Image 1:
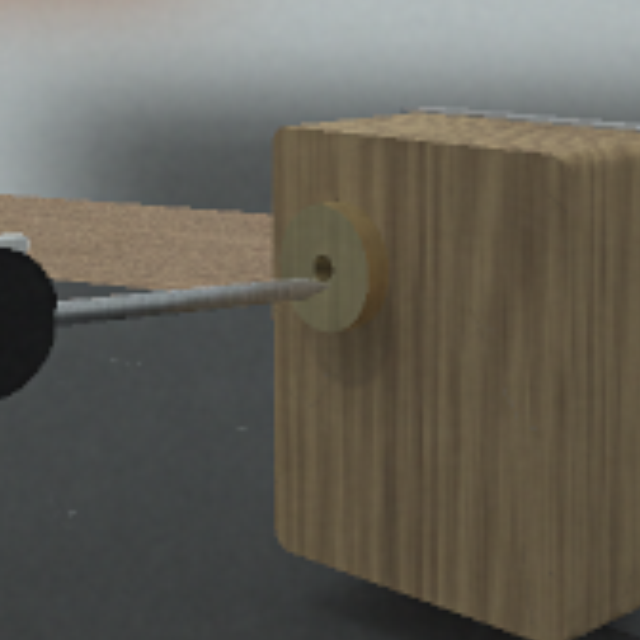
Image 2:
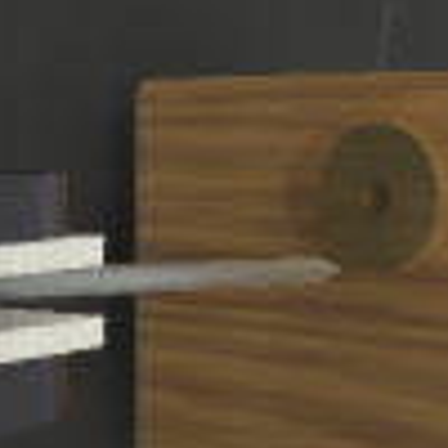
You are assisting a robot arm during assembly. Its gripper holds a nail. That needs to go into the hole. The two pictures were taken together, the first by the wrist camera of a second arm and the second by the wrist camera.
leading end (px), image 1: [329, 286]
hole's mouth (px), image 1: [323, 268]
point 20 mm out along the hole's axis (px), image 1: [203, 291]
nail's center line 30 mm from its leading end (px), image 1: [124, 306]
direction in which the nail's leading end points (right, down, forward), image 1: [0.73, 0.03, 0.69]
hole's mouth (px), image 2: [377, 196]
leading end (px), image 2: [340, 269]
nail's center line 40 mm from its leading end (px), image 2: [67, 281]
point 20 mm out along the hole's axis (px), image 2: [257, 204]
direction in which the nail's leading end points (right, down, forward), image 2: [0.44, 0.06, 0.90]
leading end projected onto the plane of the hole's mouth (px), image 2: [374, 264]
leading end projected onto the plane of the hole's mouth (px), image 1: [364, 279]

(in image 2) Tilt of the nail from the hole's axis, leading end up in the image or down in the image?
down

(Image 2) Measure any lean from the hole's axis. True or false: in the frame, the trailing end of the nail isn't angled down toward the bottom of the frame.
True

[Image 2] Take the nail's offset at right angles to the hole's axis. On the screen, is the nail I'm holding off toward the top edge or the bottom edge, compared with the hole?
bottom

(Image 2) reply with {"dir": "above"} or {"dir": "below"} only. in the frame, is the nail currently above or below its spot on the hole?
{"dir": "below"}

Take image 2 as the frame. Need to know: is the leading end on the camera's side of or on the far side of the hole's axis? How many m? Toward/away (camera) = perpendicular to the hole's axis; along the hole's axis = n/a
far side, 0.001 m

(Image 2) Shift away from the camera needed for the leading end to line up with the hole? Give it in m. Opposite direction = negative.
-0.001

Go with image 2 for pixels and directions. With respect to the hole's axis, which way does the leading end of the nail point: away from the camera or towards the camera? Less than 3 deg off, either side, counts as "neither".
away

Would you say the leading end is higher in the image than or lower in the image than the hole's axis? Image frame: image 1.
lower

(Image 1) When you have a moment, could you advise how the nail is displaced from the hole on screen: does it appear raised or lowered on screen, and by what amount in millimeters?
Lowered, 2 mm
